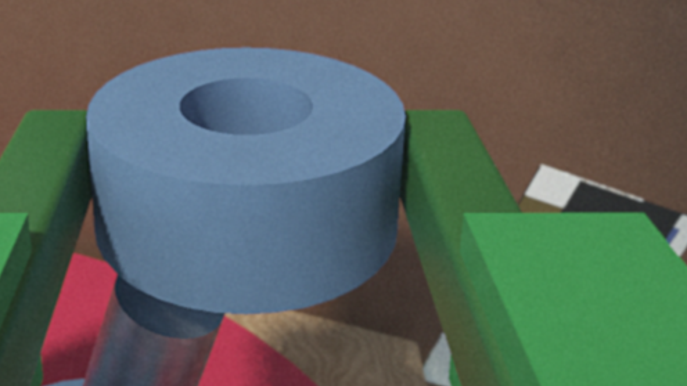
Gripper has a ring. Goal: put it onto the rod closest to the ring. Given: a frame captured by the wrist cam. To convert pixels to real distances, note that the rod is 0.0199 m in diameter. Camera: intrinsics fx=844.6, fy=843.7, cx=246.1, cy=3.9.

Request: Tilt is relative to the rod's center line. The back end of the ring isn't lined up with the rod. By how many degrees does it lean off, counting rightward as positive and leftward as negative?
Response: -17°

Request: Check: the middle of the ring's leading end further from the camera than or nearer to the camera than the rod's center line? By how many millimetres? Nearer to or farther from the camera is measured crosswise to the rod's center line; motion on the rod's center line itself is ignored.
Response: Further, 8.5 mm

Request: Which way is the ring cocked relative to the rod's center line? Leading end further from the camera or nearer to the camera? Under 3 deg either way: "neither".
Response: neither

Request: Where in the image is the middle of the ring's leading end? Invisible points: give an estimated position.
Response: (245, 216)

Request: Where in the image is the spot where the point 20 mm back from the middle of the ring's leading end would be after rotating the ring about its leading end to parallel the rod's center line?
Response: (280, 121)

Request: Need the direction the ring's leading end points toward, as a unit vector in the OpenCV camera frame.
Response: [0.00, 0.95, 0.31]

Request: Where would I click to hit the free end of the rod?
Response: (170, 294)

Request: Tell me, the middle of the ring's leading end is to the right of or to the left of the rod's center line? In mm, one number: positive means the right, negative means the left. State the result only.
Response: 7.8

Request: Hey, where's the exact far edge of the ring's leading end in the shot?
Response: (267, 147)

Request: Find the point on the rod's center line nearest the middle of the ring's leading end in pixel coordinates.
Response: (193, 228)

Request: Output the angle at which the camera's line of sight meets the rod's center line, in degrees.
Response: 50 deg

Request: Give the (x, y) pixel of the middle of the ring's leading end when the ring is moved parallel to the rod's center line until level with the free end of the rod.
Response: (222, 280)

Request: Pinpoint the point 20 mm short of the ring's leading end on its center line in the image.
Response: (245, 113)

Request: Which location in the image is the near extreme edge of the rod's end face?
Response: (155, 333)

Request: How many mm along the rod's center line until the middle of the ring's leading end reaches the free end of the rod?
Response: 14.3 mm
